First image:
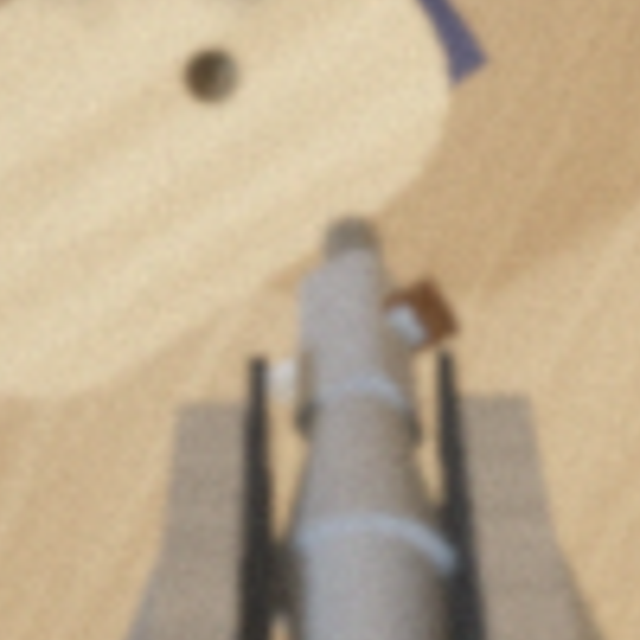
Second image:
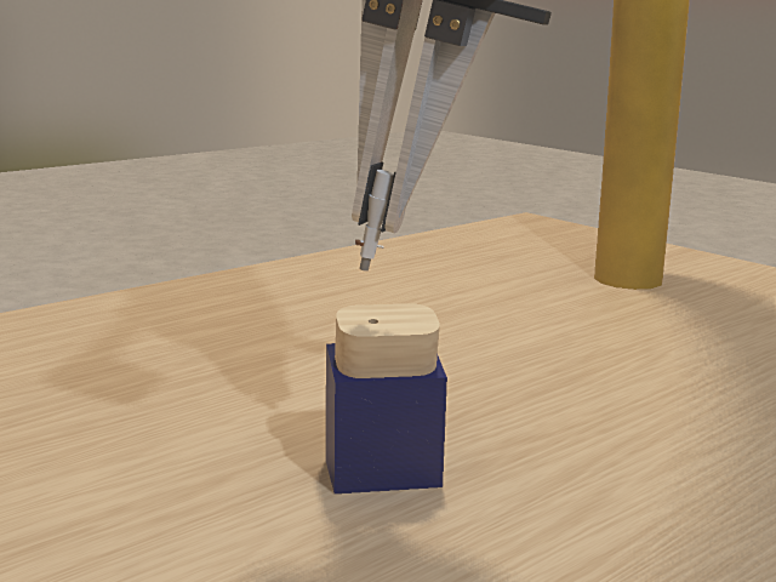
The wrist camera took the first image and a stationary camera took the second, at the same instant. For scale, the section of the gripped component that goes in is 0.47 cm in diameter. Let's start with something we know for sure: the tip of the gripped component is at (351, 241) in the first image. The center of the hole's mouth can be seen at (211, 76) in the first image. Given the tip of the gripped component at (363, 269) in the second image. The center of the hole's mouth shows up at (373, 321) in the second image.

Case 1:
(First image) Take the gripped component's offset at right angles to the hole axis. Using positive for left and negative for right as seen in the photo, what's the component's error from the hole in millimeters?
-7.0 mm
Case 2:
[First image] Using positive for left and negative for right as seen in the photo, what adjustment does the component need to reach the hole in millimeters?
+7.0 mm
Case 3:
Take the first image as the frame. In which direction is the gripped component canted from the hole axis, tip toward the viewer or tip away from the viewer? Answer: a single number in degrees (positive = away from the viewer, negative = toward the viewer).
-10
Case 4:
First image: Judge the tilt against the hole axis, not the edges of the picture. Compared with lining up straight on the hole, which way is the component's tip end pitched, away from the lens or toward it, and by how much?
Toward the lens, 10°
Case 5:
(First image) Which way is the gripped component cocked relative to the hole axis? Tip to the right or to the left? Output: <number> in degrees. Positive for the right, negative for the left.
9
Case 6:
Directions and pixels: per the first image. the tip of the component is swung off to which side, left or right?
right
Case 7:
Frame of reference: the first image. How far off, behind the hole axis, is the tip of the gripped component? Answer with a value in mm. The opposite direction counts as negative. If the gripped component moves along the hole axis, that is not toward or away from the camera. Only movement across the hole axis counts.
7.9
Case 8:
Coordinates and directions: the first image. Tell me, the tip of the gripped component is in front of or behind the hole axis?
Behind
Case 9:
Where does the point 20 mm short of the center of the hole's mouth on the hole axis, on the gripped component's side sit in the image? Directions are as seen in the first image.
(228, 152)
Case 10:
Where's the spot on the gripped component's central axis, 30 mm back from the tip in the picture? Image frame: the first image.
(362, 510)
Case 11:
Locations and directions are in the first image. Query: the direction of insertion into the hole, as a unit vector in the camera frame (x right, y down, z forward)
[-0.08, -0.17, 0.98]
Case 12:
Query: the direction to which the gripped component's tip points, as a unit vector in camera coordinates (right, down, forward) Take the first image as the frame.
[0.02, -0.38, 0.93]
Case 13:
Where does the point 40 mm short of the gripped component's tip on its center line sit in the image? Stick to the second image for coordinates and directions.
(381, 191)
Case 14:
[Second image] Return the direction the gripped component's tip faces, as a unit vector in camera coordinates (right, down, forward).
[-0.22, 0.93, 0.30]
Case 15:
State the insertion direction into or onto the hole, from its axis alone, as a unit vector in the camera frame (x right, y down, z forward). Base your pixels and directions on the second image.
[-0.05, 0.89, 0.45]
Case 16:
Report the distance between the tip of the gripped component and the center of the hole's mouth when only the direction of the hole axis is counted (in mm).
23.8 mm
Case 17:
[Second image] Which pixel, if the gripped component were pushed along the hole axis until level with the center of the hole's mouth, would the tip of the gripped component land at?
(361, 312)
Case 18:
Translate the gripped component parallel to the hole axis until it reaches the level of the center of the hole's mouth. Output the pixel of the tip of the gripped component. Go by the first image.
(316, 140)
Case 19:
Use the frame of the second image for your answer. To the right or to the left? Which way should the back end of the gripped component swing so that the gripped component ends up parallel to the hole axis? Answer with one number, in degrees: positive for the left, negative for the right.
10
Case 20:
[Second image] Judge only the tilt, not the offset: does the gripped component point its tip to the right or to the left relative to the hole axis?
Left
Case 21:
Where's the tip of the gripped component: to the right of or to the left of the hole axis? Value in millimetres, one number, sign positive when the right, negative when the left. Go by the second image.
-5.9
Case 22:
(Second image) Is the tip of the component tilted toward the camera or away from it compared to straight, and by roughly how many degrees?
Toward the camera, 9°
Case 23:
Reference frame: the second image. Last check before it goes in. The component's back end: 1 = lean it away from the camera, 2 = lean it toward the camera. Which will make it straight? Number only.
2
